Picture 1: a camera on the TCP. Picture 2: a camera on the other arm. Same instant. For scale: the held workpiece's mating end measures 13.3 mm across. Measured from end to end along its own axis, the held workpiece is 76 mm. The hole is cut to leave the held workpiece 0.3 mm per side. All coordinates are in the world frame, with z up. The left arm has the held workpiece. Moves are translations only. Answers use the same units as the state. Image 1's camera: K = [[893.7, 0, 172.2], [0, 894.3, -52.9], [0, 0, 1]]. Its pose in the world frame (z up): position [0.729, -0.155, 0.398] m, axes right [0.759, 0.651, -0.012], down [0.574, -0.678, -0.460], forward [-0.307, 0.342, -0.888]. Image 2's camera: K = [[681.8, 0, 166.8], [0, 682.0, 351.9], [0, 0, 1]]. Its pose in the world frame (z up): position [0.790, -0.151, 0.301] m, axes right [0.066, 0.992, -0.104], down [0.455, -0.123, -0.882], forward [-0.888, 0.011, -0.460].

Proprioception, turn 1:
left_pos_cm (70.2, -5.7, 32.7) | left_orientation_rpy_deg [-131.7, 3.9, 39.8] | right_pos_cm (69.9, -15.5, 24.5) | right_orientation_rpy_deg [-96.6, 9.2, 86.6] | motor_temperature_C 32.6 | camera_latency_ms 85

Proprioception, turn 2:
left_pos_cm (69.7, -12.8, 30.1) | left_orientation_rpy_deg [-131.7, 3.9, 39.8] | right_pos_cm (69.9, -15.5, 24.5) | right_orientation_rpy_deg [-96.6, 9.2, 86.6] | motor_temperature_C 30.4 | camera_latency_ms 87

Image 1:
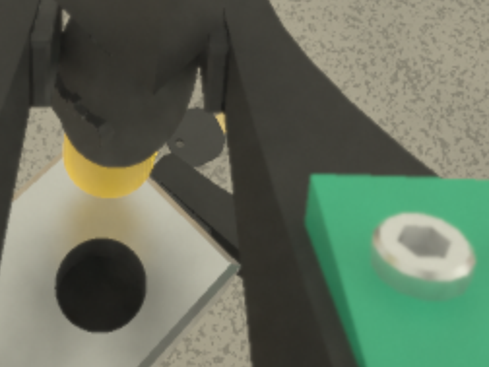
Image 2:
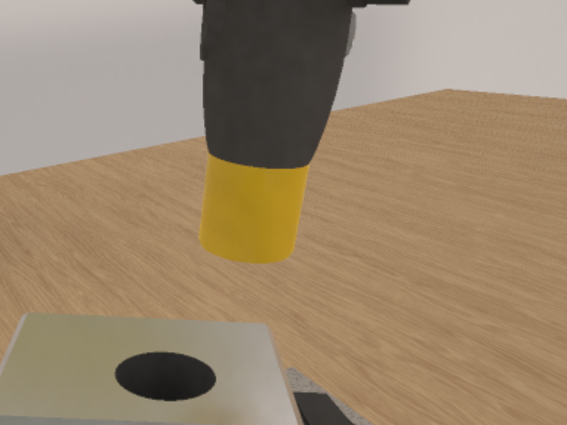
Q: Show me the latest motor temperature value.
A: 30.4 C
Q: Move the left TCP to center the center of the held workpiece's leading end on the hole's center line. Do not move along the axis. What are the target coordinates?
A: (70.6, -13.9, 30.3)
